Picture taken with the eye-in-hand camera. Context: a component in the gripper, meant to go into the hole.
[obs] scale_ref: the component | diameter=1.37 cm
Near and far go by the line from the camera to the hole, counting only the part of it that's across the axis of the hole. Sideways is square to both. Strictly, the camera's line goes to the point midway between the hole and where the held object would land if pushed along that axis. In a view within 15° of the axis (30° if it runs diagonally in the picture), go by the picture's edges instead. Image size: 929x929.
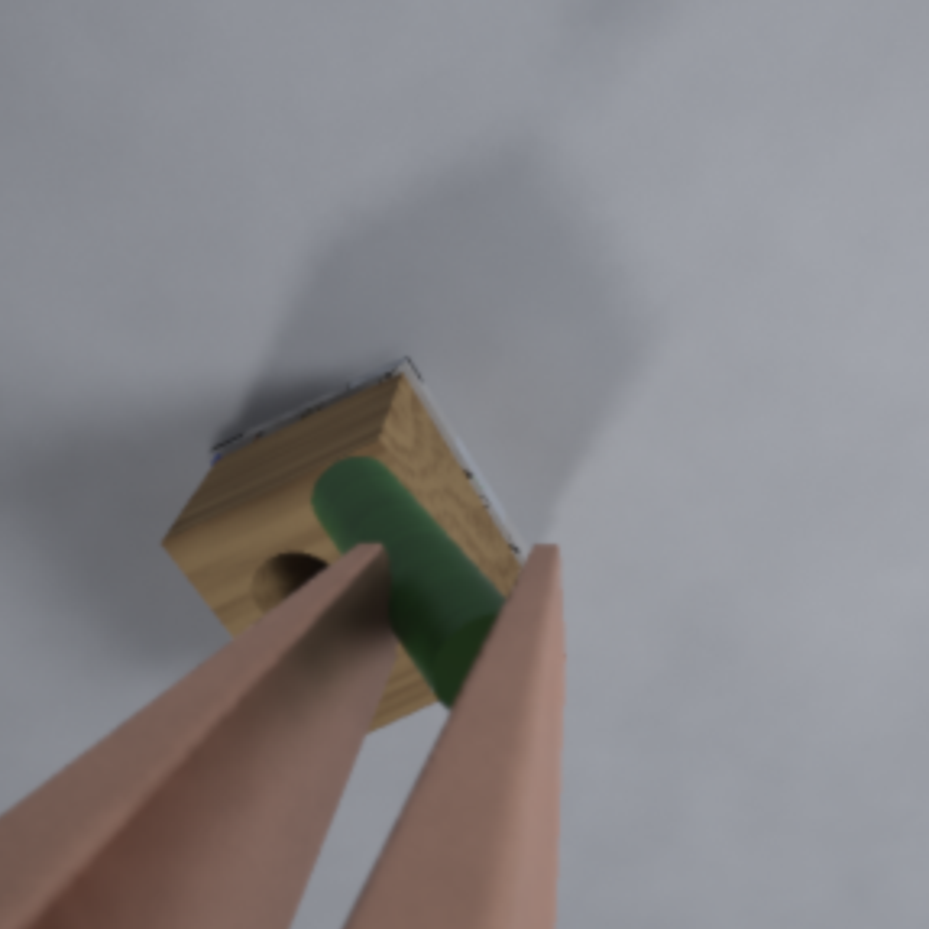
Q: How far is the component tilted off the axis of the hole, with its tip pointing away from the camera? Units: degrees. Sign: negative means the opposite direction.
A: 12.7
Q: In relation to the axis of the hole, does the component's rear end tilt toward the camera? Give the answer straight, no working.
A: yes
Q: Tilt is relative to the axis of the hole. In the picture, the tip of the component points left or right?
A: left
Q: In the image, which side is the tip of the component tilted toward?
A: Left
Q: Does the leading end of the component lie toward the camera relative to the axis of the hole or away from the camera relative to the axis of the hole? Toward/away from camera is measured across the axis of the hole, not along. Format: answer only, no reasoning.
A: toward
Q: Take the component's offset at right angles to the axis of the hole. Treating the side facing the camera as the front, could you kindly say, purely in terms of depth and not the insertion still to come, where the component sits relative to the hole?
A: In front of it
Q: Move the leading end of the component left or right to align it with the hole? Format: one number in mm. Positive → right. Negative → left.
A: -3.3
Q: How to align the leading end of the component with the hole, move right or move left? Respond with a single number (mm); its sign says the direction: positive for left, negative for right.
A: 3.3
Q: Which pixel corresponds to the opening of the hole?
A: (297, 590)
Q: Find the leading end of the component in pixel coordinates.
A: (354, 495)
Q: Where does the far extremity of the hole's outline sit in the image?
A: (283, 625)
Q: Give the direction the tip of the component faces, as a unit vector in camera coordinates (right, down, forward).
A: [-0.54, -0.27, 0.80]
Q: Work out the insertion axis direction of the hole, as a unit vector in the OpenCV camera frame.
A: [-0.14, -0.36, 0.92]
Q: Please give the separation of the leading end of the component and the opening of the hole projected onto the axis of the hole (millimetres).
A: 14.7
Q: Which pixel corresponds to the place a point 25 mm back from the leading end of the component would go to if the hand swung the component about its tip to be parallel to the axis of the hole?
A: (326, 573)
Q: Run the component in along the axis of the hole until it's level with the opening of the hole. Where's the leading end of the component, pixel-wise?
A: (368, 458)
